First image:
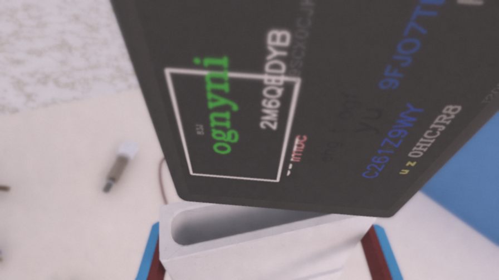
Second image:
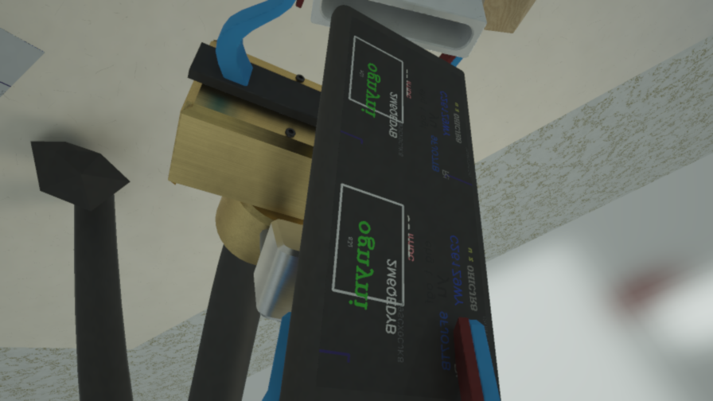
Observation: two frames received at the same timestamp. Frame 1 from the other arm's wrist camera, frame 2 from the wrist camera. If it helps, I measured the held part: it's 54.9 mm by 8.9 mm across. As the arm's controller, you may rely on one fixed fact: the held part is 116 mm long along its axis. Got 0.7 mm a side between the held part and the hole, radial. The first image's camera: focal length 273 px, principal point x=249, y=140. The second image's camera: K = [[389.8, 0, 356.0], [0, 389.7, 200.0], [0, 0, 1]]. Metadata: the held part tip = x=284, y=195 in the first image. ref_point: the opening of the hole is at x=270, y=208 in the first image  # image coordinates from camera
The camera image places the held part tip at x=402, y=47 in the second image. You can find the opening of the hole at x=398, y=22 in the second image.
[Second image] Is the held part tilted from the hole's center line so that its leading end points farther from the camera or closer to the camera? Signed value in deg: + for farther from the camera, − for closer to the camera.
-3
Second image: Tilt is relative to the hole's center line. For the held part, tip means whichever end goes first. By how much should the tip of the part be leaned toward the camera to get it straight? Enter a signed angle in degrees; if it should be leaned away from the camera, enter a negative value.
-3°
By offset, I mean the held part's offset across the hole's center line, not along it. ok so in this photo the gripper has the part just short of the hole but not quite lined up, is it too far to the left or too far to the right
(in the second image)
too far to the right
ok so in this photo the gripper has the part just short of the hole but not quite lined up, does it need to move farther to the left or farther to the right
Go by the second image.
farther to the left
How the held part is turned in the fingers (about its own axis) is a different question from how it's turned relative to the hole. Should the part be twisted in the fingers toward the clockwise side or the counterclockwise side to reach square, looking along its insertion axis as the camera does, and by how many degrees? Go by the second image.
the counterclockwise side, 30 degrees
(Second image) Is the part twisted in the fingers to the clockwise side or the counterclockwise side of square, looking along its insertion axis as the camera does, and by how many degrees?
the clockwise side, 30 degrees
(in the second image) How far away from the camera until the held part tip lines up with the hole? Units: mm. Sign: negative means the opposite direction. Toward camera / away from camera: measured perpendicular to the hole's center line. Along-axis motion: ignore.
-3.1
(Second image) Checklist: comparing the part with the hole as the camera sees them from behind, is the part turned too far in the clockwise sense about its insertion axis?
Yes
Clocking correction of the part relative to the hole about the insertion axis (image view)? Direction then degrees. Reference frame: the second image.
CCW 18 deg
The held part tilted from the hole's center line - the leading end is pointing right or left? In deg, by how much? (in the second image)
right, 1 degree
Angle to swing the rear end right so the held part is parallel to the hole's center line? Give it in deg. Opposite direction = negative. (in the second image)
1
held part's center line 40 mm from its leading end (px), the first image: x=320, y=58
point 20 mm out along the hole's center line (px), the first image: x=277, y=165
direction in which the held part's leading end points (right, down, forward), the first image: [-0.03, 0.65, 0.76]
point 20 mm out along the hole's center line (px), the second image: x=399, y=58
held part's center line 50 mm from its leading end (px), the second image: x=402, y=163
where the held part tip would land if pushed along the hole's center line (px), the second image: x=401, y=30
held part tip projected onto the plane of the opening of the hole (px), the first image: x=280, y=214
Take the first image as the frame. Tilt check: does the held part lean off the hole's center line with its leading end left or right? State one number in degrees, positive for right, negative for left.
-1
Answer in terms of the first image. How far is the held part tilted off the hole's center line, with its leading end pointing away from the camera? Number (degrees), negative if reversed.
3
